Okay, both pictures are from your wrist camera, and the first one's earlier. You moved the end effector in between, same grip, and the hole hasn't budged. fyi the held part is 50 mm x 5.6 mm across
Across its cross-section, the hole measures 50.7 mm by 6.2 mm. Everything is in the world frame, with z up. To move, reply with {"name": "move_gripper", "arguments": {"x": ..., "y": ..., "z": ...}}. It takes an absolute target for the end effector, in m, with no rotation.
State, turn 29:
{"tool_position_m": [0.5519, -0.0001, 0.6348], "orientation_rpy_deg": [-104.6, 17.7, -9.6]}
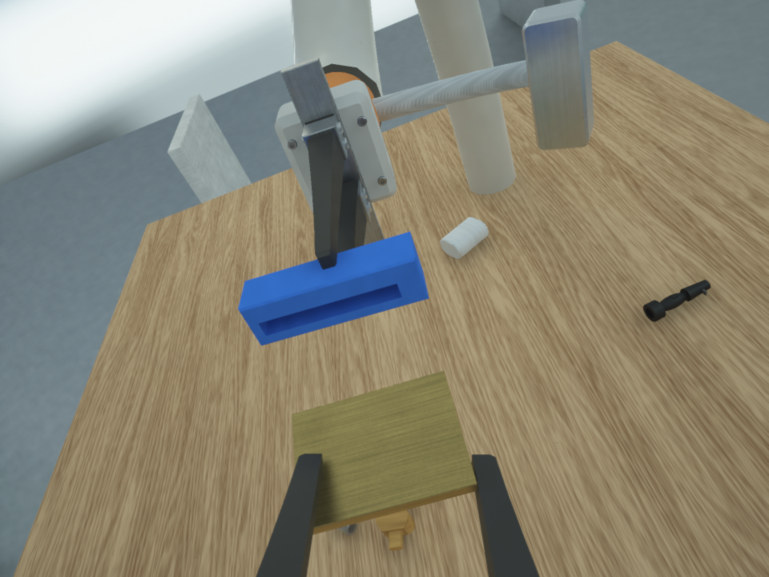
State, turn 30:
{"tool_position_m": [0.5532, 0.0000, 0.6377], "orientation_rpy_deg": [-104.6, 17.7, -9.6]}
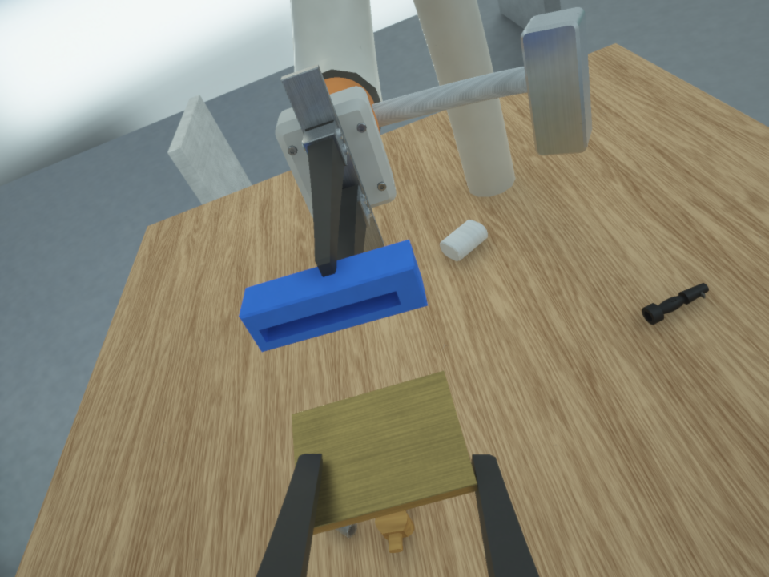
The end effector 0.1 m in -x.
{"name": "move_gripper", "arguments": {"x": 0.4532, "y": 0.0000, "z": 0.6377}}
